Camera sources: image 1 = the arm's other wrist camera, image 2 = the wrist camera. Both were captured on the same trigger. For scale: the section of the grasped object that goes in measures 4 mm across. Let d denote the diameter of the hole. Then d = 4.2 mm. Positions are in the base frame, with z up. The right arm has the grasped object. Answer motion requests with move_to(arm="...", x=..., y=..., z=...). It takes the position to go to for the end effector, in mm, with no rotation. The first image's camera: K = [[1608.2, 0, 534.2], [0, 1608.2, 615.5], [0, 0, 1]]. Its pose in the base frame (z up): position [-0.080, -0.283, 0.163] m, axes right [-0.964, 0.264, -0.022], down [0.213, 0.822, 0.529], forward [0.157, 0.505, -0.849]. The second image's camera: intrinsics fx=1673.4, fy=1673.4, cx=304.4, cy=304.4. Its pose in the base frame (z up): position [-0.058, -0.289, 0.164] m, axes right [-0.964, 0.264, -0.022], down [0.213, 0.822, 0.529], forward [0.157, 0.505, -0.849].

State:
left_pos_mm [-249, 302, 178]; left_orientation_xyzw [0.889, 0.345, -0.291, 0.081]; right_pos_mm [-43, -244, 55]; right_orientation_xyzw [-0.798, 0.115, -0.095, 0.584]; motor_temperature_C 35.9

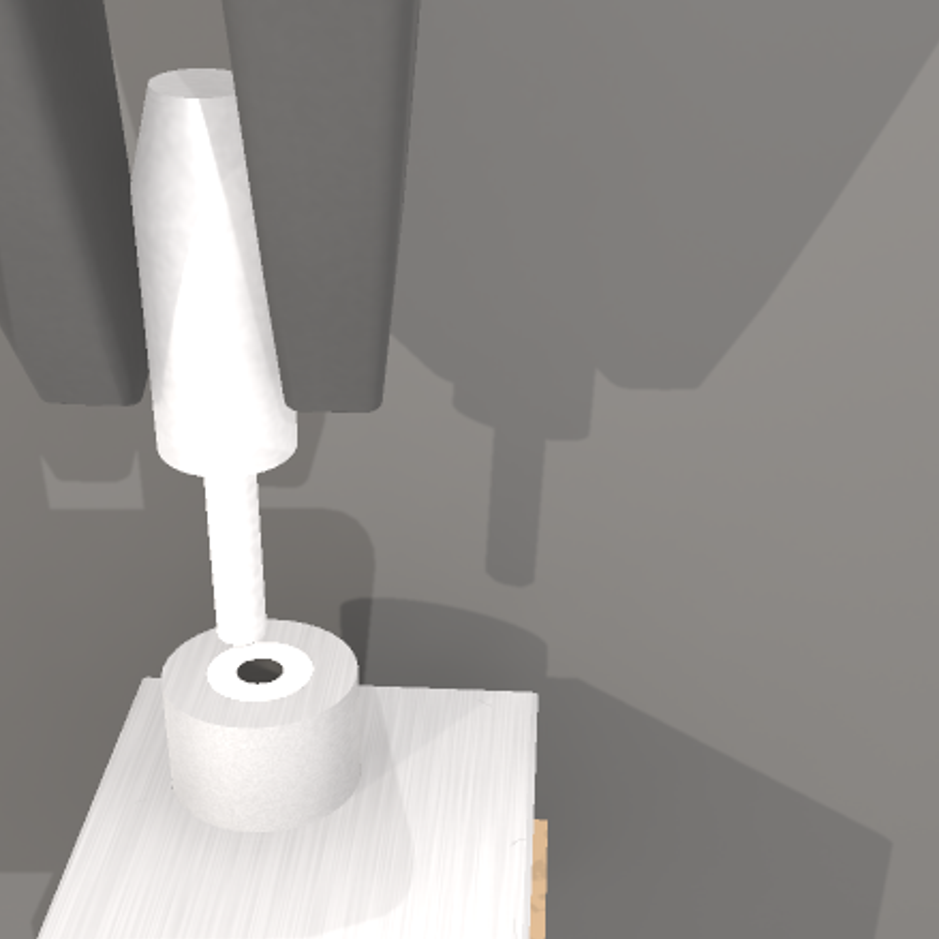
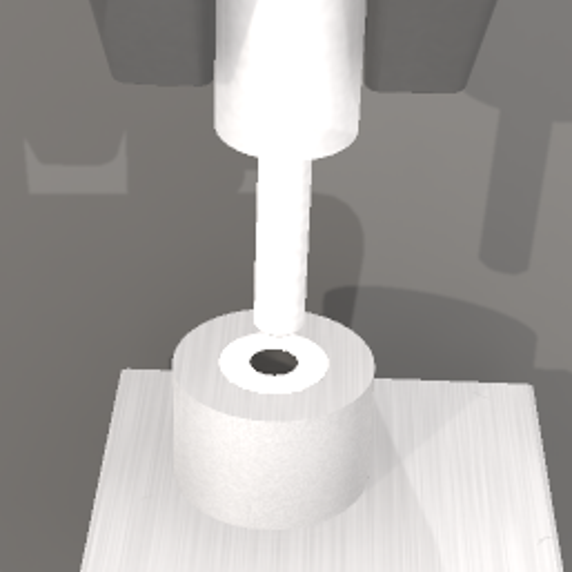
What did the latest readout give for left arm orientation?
[0.889, 0.345, -0.291, 0.081]
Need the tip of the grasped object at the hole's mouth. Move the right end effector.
move_to(arm="right", x=-40, y=-235, z=46)
